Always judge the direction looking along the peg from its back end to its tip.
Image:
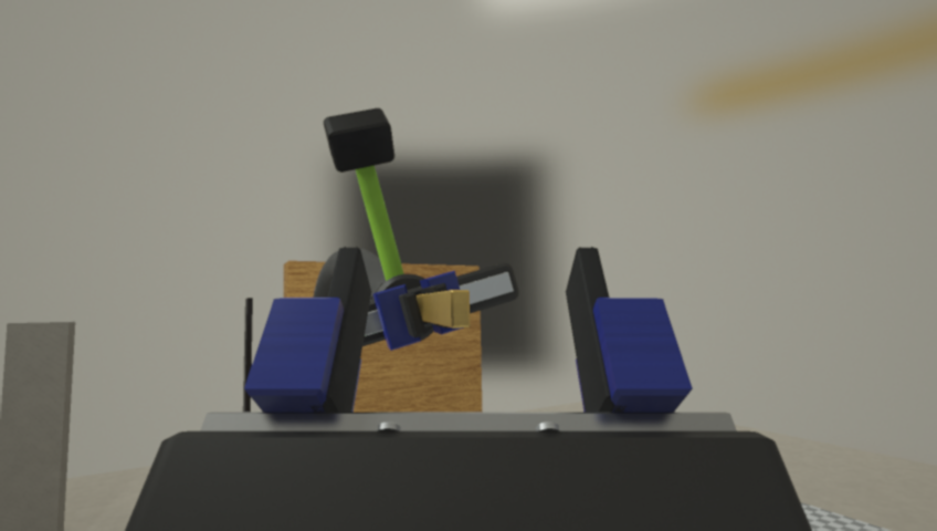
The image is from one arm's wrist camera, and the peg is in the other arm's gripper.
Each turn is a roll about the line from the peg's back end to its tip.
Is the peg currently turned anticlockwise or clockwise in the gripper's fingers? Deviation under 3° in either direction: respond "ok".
anticlockwise
